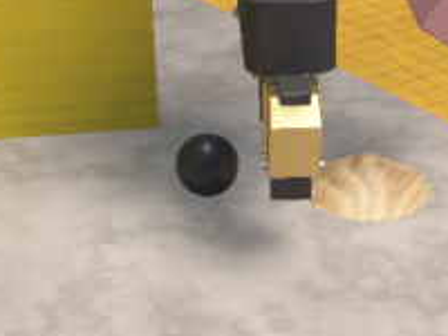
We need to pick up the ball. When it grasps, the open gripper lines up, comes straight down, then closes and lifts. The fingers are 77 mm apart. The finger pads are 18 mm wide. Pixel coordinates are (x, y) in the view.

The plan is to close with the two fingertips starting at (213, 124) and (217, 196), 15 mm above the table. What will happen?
It's held firmly, and lifts cleanly.
